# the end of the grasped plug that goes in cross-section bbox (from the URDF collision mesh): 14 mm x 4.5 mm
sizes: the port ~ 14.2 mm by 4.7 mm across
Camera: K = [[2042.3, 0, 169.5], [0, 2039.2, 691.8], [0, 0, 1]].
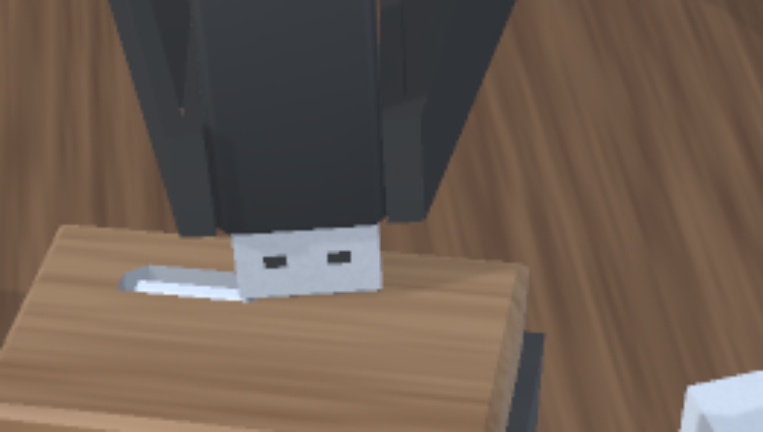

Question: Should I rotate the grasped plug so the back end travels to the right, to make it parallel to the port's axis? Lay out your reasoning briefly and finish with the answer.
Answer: Tip at (310, 282)
20 mm back along its center line: (294, 102)
If it were straight, that would be at (309, 101)
The difference has a component of 15.4 px to the left
At about 10.89 px/mm, that's 15.4 / 10.89 = 1.4 mm
Its back end leans asin(1.4 / 20) = 4° that way, so its tip points to the right
So: yes

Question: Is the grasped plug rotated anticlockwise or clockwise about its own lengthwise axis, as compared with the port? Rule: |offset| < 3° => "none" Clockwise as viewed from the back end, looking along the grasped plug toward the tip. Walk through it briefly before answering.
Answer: Across its tip, its midline runs from (240, 287) to (381, 278)
Matched to the port, that would run from (242, 280) to (380, 285)
So it's rolled about 10° anticlockwise
So: anticlockwise

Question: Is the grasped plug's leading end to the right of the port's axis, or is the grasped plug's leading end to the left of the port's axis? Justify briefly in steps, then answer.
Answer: Tip at (310, 282), port at (191, 282)
Gap along the axis ≈ 0.6 mm
Pushed straight in, it lands at (311, 287)
Its miss has a component of 119.7 px to the right
Scale that way ≈ 10.04 px/mm
Offset = 119.7 / 10.04 = 11.9 mm
So: right

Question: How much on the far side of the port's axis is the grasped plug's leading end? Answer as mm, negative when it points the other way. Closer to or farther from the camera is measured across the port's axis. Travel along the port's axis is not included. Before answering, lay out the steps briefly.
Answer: Tip at (310, 282), port at (191, 282)
Gap along the axis ≈ 0.6 mm
Pushed straight in, it lands at (311, 287)
Its miss has a component of 10.4 px nearer to the camera
Scale that way ≈ 5.84 px/mm
Offset = 10.4 / 5.84 = 1.8 mm
So: -1.8

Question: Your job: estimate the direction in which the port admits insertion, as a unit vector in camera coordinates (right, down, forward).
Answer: [0.06, 0.69, 0.72]

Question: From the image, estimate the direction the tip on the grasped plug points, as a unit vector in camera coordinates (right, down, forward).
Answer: [0.13, 0.69, 0.72]

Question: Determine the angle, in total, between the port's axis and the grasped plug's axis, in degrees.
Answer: 4°
